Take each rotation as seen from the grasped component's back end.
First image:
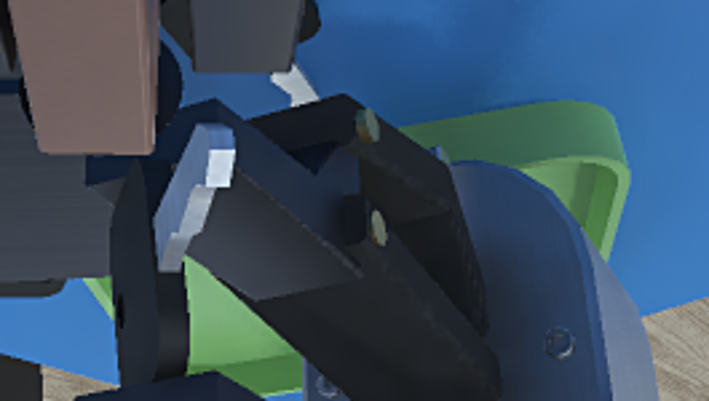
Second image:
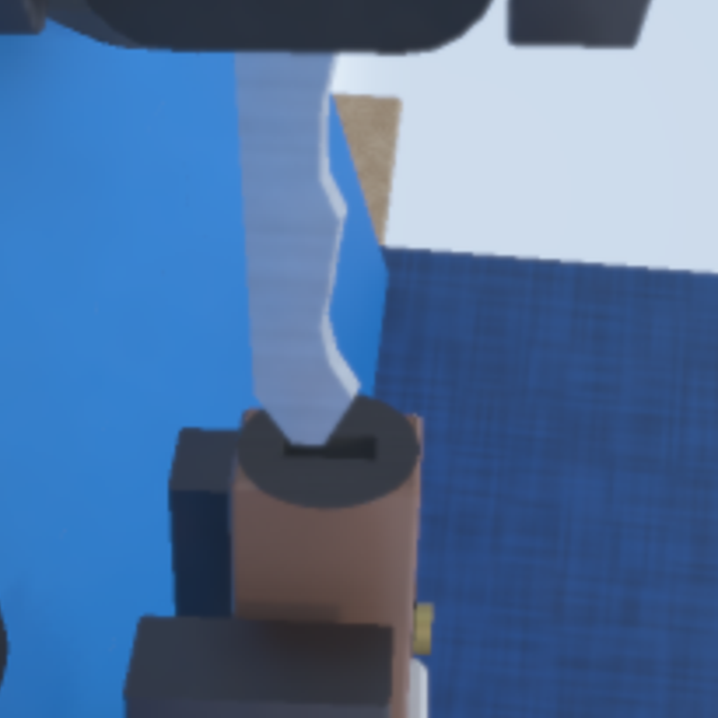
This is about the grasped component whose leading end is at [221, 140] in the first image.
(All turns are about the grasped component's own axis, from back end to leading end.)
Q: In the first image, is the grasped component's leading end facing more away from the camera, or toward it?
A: Toward
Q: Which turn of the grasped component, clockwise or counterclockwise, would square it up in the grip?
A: Counterclockwise
